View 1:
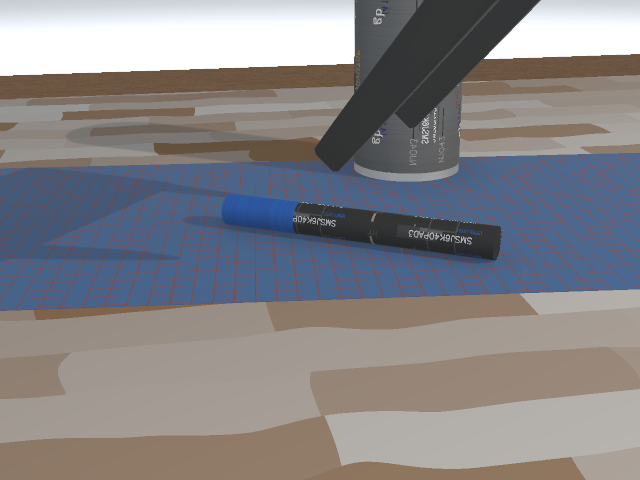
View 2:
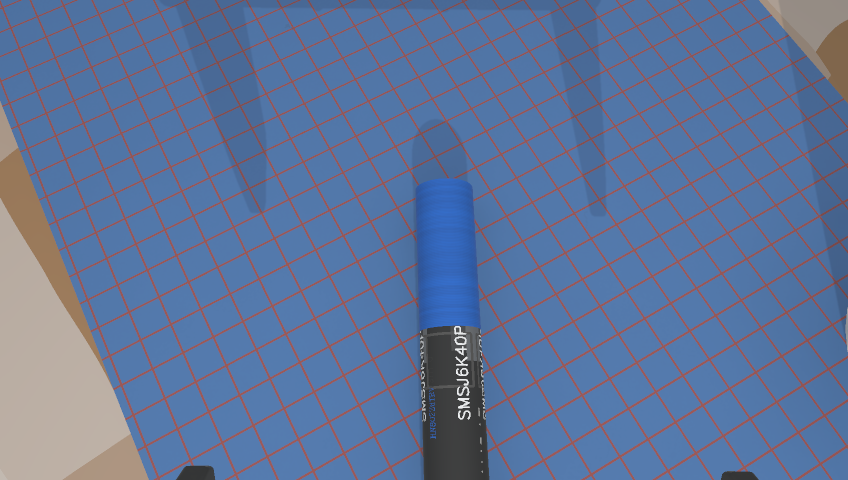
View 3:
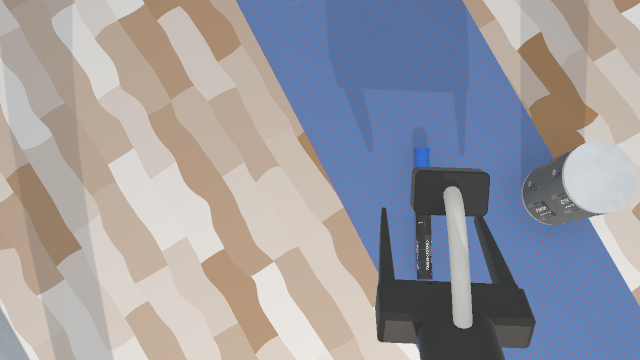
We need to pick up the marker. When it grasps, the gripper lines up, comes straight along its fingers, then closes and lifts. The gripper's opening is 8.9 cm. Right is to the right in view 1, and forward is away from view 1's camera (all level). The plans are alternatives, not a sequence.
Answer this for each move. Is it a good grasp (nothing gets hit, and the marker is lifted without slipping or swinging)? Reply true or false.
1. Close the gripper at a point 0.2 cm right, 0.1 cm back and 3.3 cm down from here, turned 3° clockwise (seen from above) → false
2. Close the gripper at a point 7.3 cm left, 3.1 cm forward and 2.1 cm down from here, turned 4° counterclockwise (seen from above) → false
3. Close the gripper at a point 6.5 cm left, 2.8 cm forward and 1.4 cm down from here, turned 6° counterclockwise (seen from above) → false
